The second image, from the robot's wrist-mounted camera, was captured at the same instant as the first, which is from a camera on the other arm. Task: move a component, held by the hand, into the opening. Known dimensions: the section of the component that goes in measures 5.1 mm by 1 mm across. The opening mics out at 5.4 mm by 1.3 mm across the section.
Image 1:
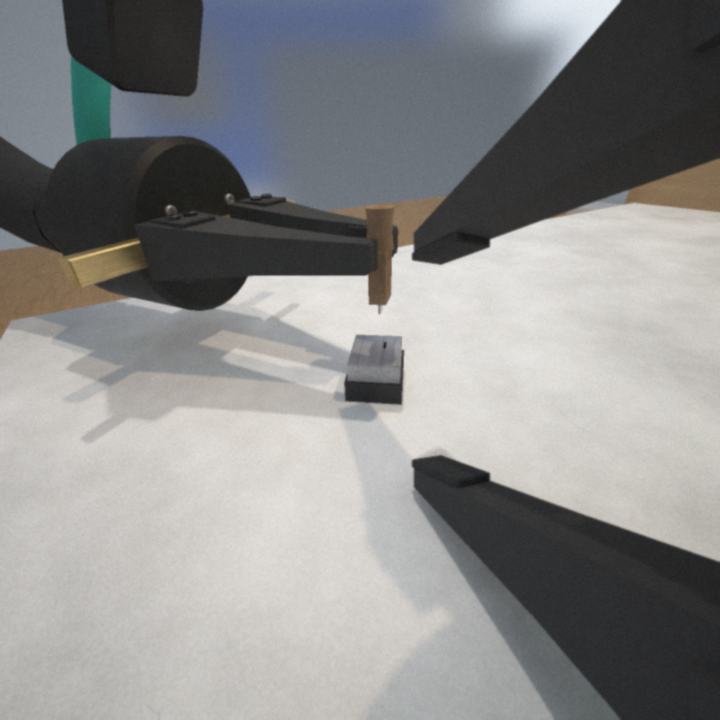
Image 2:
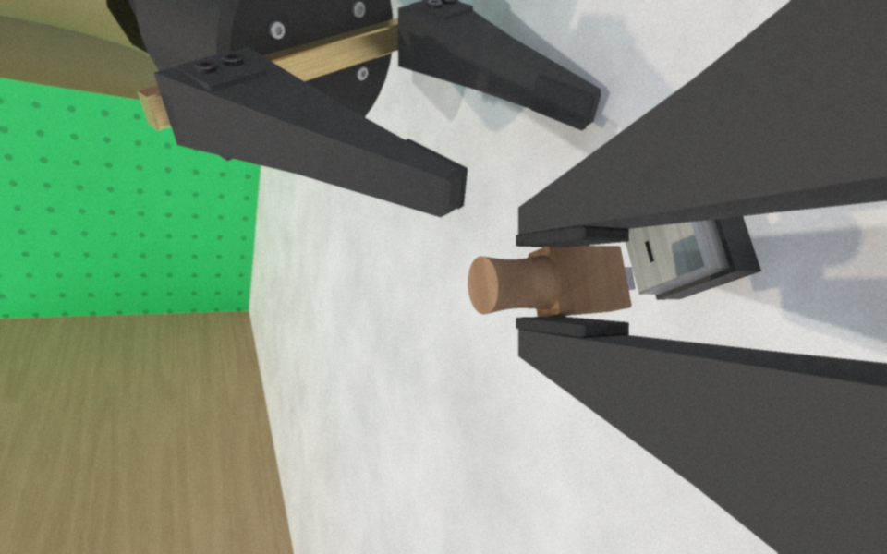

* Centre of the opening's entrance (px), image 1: (384, 345)
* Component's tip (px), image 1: (380, 312)
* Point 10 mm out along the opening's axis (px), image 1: (385, 322)
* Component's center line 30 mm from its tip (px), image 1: (379, 235)
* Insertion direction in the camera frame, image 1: [0.02, 0.85, 0.52]
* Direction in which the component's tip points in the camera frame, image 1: [0.03, 0.87, 0.49]
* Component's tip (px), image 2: (632, 278)
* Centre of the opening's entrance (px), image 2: (649, 251)
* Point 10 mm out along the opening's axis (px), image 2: (618, 250)
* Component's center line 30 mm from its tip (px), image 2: (524, 283)
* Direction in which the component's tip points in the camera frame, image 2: [0.88, -0.03, 0.48]
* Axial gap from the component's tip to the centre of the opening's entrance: 10.9 mm
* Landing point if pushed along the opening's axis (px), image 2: (666, 278)
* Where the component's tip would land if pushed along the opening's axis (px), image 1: (380, 336)
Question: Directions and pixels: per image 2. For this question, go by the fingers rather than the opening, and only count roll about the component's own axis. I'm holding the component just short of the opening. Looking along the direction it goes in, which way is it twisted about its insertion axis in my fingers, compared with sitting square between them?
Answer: Counterclockwise
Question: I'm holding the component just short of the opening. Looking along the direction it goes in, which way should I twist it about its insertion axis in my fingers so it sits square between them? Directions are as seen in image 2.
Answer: Clockwise
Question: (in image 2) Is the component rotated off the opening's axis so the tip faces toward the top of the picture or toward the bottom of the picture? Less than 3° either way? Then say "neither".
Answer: neither
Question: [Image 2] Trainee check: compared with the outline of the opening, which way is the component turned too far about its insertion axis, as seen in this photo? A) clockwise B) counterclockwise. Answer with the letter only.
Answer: A
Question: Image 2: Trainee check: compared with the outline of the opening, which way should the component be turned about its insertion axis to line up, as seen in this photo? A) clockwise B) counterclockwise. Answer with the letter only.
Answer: B
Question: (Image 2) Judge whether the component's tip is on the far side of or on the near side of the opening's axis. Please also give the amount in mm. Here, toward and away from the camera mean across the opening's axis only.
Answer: Near side, 5.0 mm
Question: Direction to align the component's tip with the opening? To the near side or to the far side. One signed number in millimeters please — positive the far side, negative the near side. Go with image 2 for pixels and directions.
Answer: 5.0
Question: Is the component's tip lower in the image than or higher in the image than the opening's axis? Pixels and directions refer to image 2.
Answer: Lower
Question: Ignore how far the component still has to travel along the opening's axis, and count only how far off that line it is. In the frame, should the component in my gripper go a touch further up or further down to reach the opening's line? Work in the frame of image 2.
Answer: up
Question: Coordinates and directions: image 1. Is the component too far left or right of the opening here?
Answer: left
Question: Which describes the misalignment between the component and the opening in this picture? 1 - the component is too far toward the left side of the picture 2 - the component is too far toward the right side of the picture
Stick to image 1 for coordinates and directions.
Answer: 1
